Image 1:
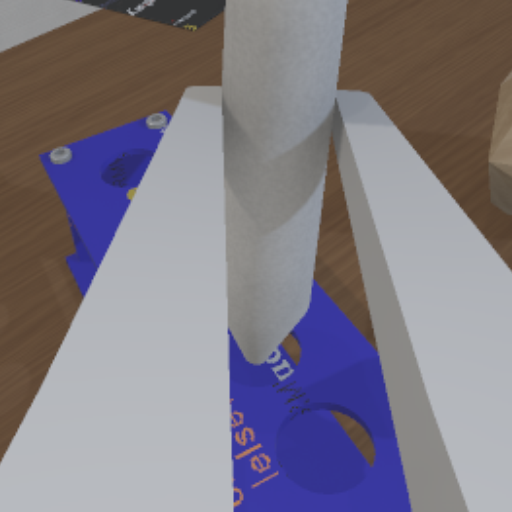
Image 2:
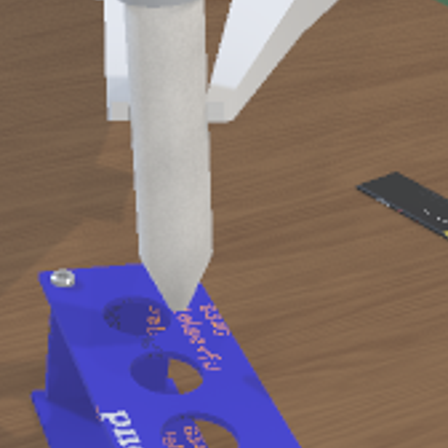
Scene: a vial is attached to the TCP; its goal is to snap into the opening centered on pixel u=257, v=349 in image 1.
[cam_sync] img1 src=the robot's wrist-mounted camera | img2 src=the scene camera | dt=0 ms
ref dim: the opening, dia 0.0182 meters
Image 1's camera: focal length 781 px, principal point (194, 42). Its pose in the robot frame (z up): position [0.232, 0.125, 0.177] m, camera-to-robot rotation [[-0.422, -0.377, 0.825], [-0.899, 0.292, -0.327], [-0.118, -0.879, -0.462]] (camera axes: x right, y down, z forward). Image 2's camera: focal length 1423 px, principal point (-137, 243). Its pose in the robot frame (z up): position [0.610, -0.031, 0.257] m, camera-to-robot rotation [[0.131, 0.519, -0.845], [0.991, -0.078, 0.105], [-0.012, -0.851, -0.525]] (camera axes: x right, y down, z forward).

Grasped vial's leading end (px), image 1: (255, 354)
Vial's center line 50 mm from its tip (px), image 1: (274, 133)
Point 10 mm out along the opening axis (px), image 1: (253, 315)
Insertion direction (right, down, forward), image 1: [0.12, 0.88, 0.46]
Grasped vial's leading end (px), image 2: (178, 306)
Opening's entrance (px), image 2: (166, 372)
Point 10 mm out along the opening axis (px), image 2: (170, 339)
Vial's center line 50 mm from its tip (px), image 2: (169, 126)
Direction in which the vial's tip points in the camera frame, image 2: [0.15, 0.86, 0.49]
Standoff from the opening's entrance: 12.1 mm
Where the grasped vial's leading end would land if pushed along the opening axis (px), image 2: (173, 346)
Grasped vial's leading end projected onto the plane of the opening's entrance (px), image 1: (260, 397)

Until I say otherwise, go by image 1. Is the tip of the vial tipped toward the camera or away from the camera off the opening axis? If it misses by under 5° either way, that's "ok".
ok

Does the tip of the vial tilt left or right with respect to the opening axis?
Left

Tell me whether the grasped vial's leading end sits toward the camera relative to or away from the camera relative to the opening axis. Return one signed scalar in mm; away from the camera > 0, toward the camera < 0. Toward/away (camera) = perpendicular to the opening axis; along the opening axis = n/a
-11.5

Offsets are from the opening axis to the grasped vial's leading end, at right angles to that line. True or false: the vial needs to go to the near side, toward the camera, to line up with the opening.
False

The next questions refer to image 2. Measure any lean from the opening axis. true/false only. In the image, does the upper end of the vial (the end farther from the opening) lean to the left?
true

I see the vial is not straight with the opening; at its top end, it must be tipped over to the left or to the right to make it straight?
It must be tipped to the right.
